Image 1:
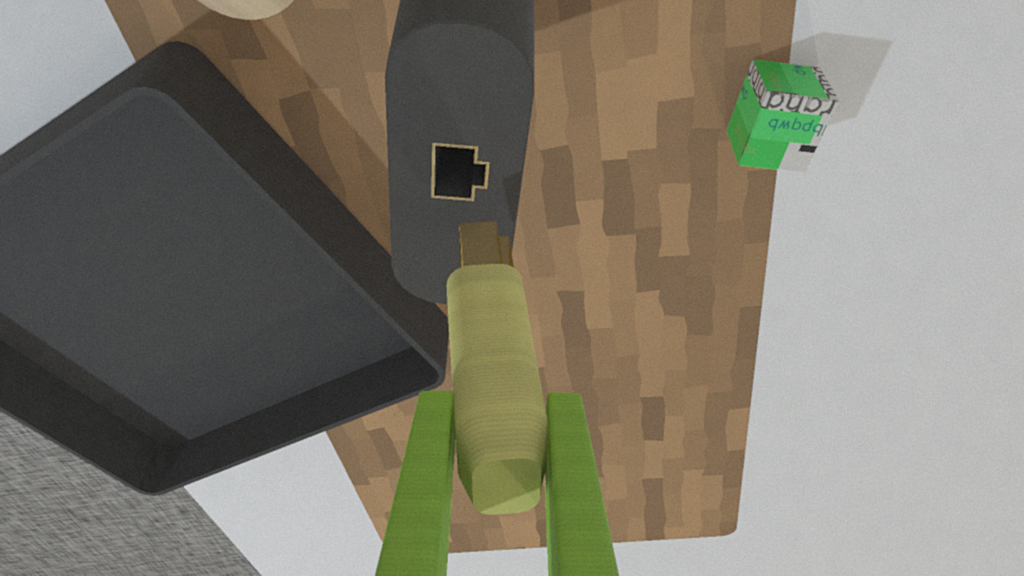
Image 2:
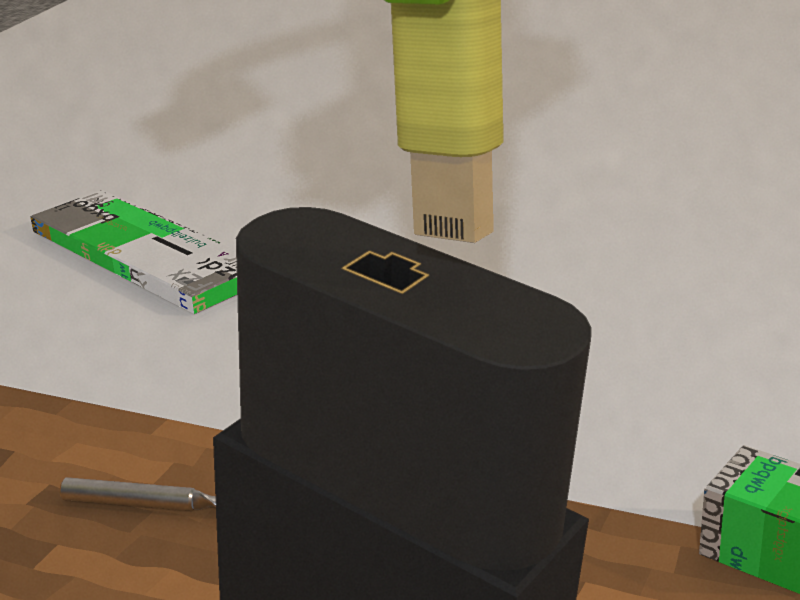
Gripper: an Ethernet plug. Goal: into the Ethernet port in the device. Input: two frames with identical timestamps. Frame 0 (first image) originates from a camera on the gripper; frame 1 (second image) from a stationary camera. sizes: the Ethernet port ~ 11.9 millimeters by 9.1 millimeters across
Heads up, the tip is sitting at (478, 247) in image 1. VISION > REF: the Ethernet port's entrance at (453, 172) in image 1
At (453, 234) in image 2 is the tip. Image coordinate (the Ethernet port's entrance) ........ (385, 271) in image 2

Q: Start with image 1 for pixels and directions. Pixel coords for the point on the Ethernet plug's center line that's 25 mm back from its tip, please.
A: (489, 341)
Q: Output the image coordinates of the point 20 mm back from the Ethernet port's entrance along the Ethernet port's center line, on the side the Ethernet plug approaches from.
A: (445, 254)
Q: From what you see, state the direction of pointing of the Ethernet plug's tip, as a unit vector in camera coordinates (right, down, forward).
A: [-0.10, -0.63, 0.77]
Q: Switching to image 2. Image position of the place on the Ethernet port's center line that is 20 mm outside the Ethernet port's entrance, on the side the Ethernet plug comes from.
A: (390, 166)
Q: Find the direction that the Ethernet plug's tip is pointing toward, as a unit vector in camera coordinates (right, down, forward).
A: [0.05, 0.94, 0.35]
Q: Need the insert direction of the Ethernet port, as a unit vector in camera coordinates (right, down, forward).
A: [-0.04, 0.85, 0.53]
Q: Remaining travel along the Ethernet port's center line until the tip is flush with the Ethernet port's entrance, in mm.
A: 9 mm
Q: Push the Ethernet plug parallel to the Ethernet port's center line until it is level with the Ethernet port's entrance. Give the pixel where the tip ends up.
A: (450, 278)
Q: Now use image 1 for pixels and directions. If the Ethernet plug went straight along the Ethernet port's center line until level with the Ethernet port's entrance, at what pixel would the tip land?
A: (480, 214)
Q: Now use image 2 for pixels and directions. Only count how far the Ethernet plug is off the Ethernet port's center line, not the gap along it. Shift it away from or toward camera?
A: Away
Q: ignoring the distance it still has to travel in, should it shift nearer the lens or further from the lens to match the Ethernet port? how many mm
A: further from the lens, 1 mm
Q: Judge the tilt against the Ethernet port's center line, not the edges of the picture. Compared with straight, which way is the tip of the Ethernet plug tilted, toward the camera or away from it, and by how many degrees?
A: Toward the camera, 11°
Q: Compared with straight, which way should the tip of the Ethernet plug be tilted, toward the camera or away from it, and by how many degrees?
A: Away from the camera, 11°
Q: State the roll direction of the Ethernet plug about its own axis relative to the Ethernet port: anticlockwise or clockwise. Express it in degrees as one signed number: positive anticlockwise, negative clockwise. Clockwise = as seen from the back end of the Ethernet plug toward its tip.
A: 4
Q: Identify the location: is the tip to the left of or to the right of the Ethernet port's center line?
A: right
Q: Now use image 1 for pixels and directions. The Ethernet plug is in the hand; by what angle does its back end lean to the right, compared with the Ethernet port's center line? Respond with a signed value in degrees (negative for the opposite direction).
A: 6
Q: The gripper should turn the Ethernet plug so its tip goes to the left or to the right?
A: So the tip goes to the right.
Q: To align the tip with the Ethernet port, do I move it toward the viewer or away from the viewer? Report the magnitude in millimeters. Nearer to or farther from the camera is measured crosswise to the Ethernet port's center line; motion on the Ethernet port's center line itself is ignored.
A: 10 mm toward
